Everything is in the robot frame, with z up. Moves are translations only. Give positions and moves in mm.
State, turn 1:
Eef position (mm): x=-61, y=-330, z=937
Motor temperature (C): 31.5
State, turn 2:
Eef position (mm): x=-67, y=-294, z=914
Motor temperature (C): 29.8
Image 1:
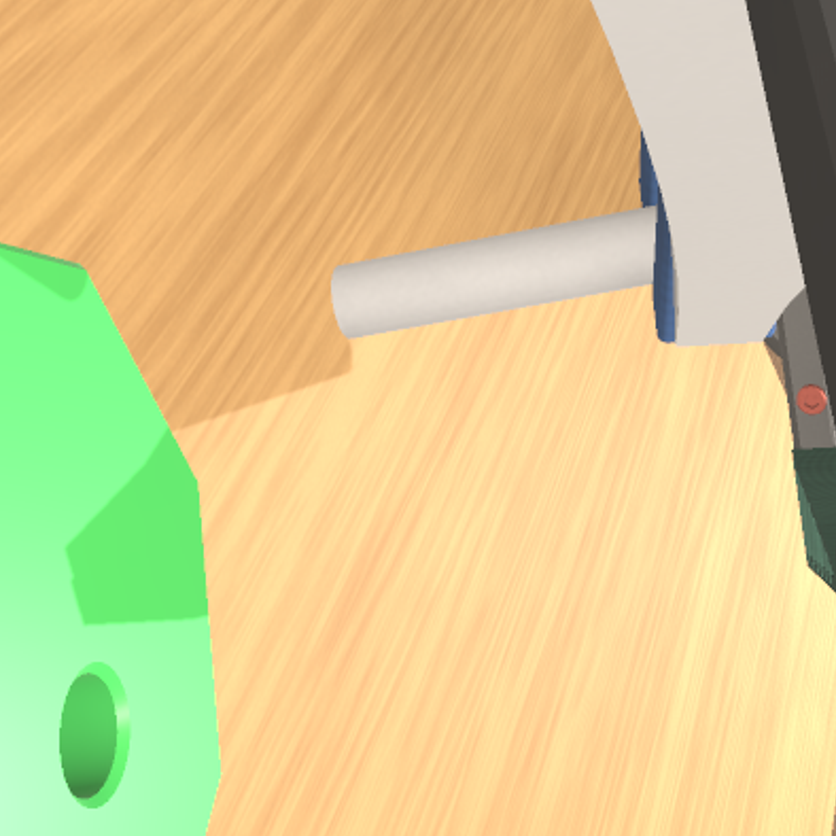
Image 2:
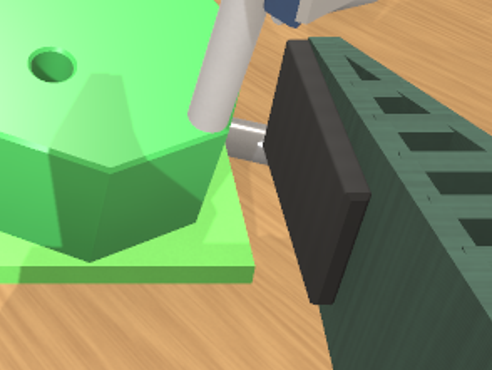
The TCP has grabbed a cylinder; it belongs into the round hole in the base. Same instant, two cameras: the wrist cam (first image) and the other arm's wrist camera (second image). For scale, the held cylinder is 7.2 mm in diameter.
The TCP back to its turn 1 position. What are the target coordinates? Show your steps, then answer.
Now at x=-67, y=-294, z=914
Move by x=6, y=-36, z=23
x: -67 + 6 = -61
y: -294 - 36 = -330
z: 914 + 23 = 937
Answer: x=-61, y=-330, z=937
